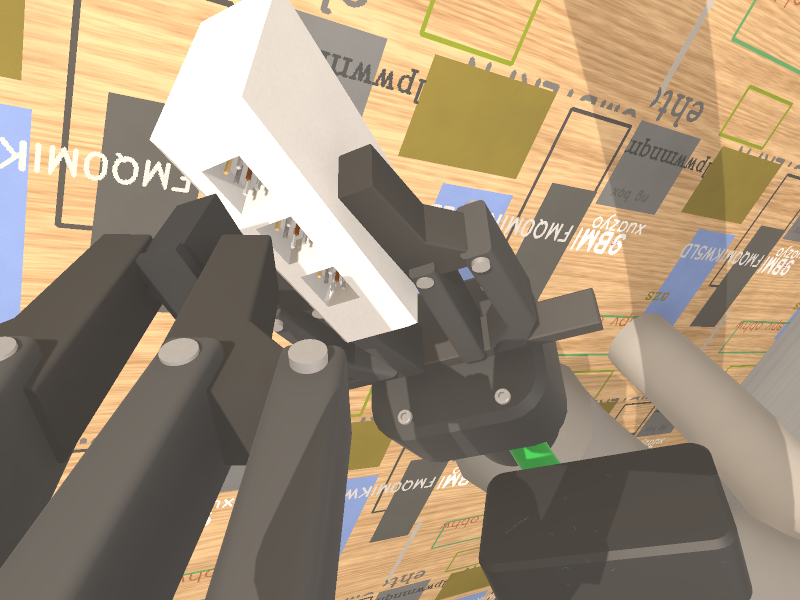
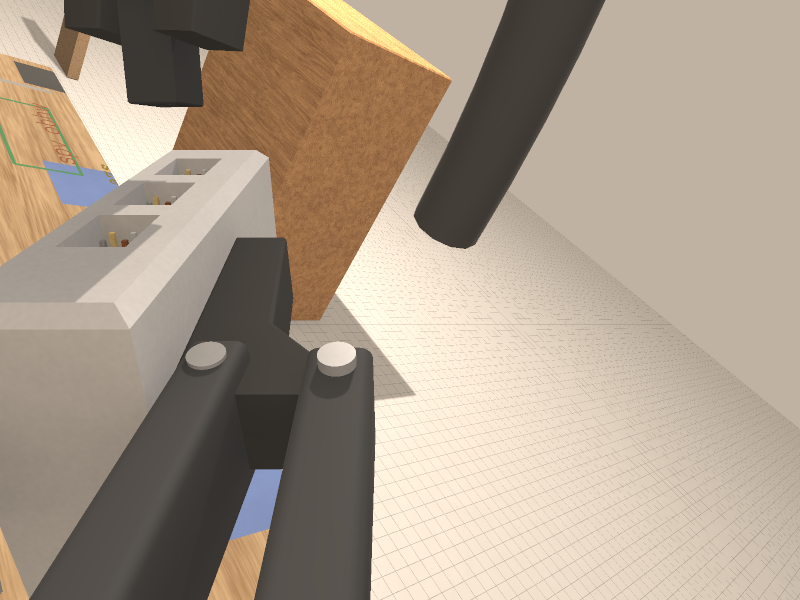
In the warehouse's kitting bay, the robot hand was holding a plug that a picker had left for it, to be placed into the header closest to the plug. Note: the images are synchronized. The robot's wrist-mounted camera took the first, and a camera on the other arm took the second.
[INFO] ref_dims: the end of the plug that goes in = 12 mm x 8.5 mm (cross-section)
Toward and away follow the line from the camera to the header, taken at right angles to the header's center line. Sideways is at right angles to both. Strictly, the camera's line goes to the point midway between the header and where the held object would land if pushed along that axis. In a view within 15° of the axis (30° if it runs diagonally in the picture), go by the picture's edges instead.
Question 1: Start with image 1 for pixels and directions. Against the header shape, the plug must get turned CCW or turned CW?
CCW
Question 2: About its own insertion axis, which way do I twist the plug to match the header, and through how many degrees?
Counterclockwise, through 4 degrees.
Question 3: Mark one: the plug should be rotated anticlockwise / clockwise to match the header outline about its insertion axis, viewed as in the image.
anticlockwise
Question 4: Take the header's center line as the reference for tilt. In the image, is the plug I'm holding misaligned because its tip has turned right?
Yes
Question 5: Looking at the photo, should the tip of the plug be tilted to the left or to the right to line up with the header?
To the left.
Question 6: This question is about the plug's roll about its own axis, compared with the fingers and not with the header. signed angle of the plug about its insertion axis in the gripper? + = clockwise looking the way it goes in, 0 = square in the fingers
-21°
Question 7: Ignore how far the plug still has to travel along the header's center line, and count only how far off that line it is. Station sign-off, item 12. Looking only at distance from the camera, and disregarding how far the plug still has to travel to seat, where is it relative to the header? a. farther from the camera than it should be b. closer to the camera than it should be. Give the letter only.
a
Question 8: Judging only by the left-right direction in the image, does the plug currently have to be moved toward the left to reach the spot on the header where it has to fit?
No
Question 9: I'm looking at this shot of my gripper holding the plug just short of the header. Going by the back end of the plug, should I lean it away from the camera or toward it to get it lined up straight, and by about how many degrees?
Away from the camera, 8°
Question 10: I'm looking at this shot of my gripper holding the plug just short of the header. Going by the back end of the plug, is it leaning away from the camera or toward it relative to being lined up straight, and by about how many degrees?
Toward the camera, 8°
